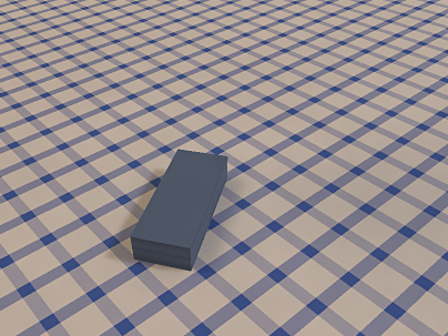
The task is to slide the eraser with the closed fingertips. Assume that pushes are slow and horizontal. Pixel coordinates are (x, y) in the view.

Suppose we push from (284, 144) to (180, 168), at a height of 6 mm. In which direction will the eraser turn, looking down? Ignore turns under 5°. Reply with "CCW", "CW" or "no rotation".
CCW
